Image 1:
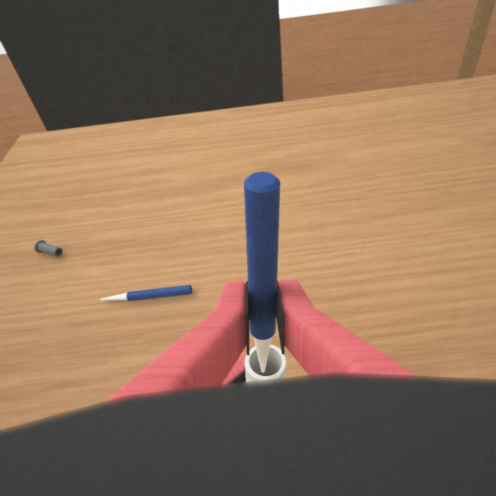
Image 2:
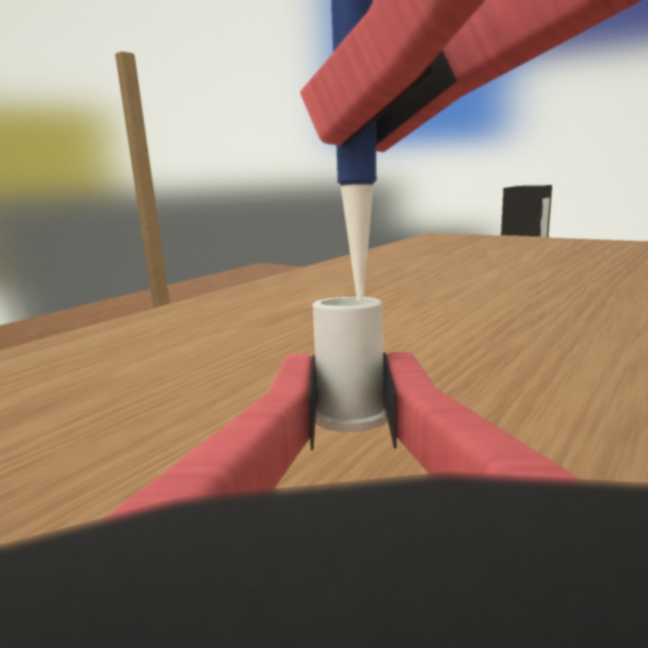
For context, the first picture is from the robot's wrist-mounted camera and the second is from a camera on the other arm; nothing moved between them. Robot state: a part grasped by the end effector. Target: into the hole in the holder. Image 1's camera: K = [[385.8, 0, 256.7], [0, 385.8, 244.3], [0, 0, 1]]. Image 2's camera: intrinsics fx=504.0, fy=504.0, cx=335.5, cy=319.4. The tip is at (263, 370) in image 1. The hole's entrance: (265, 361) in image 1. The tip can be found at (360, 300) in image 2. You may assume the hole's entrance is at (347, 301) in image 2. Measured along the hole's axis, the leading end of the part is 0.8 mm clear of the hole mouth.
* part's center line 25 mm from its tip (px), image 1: (262, 329)
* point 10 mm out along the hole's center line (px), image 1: (265, 345)
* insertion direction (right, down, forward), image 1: [0.01, 0.75, 0.66]
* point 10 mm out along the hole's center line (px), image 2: (345, 257)
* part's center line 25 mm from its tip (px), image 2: (357, 183)
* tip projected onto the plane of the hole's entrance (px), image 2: (360, 303)
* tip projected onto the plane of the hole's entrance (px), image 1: (263, 372)

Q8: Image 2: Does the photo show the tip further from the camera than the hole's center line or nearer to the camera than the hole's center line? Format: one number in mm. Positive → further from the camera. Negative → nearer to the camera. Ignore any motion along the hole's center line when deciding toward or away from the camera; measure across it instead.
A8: -3.7

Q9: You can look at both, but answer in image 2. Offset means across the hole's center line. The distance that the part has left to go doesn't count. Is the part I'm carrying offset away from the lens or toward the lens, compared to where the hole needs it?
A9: It's offset toward the lens.

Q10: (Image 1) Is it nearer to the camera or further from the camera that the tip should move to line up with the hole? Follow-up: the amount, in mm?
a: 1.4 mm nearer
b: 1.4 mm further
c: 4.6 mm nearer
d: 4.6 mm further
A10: d

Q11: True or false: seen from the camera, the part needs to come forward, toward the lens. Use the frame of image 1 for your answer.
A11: False
